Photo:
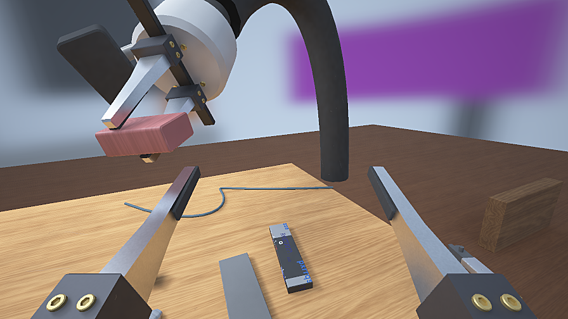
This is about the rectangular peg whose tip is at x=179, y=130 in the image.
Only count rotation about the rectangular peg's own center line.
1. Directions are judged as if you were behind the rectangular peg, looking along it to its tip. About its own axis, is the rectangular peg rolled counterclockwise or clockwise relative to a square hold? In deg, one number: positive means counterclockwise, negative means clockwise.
23
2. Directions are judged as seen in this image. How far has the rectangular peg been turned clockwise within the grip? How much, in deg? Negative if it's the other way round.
23
